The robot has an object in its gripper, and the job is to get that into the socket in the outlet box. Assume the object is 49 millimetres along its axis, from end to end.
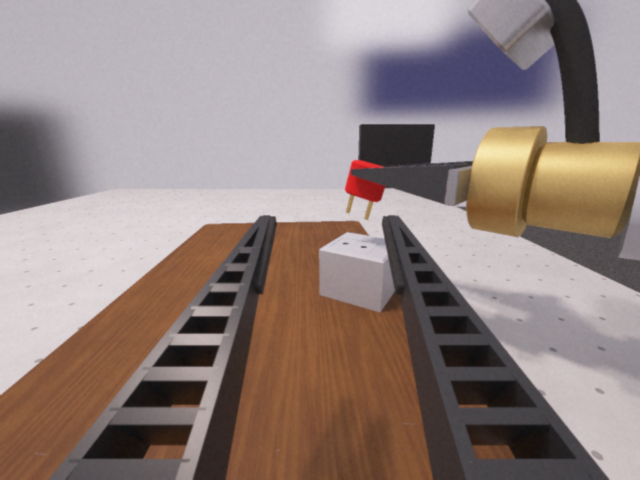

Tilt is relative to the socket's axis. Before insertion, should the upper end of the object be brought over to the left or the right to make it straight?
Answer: left
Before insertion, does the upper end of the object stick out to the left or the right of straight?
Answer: right
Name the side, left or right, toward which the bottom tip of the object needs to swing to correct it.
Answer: right
